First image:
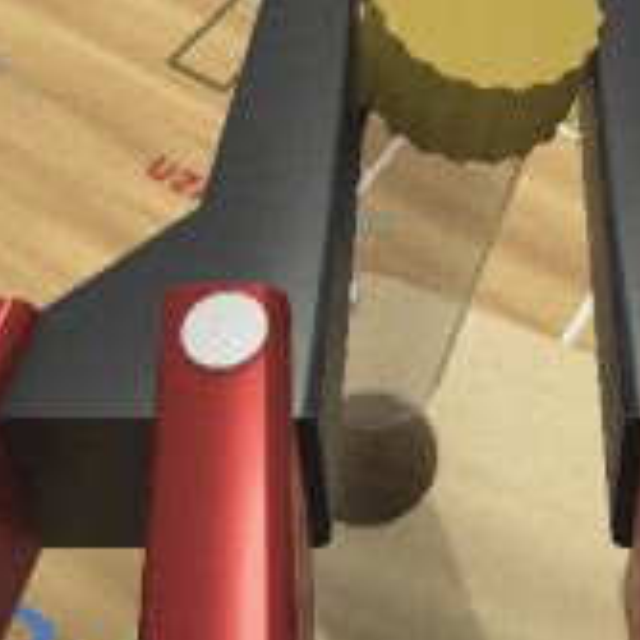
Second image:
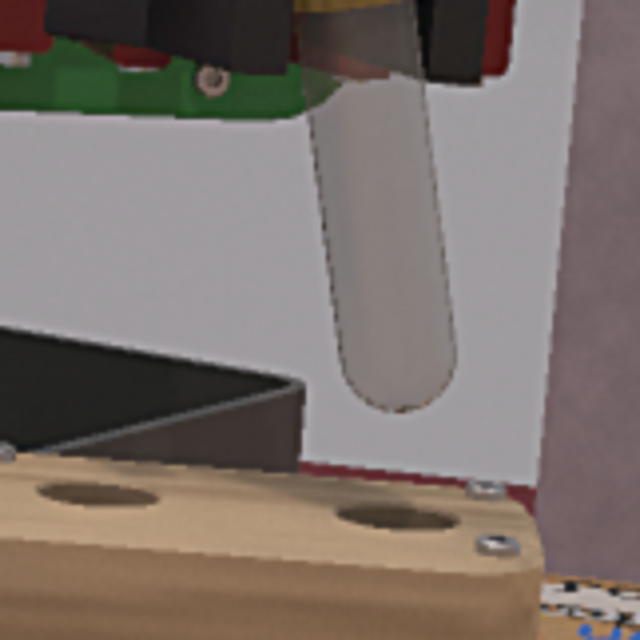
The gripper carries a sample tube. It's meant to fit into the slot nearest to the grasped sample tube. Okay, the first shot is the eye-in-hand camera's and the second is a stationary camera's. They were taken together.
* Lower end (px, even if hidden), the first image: (362, 385)
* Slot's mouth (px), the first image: (367, 455)
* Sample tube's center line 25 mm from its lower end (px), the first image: (413, 229)
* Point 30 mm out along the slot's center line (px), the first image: (351, 266)
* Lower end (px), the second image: (405, 409)
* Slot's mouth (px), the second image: (396, 516)
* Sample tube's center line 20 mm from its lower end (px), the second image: (382, 231)
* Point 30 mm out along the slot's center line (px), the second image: (420, 246)
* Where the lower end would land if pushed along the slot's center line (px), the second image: (396, 516)
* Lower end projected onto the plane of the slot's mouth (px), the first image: (368, 454)
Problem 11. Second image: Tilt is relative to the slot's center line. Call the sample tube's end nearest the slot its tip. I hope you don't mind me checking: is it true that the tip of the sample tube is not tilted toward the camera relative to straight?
Yes
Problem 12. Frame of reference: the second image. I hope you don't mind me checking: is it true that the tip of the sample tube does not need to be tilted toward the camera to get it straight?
No
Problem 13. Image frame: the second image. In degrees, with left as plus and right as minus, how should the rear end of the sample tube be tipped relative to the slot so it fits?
-12°
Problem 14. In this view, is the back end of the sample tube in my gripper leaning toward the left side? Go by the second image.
Yes
